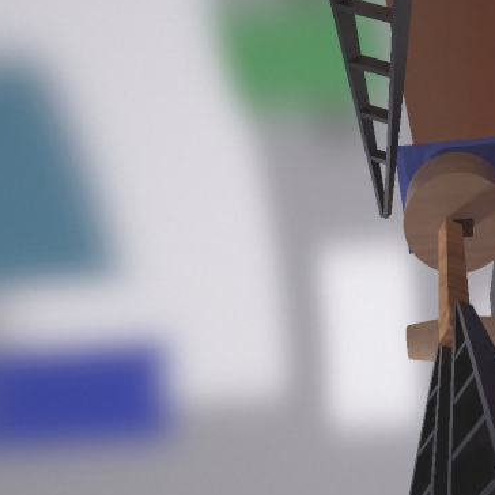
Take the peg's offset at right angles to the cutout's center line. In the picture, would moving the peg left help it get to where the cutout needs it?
No

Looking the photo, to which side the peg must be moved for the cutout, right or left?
Right

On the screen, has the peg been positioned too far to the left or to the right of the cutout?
It has been positioned too far to the left.

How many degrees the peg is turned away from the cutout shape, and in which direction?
28.8° clockwise

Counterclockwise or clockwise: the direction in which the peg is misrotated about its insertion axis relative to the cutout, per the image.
clockwise

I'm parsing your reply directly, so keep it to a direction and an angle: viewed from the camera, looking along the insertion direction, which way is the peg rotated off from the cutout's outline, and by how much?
clockwise 28.8°
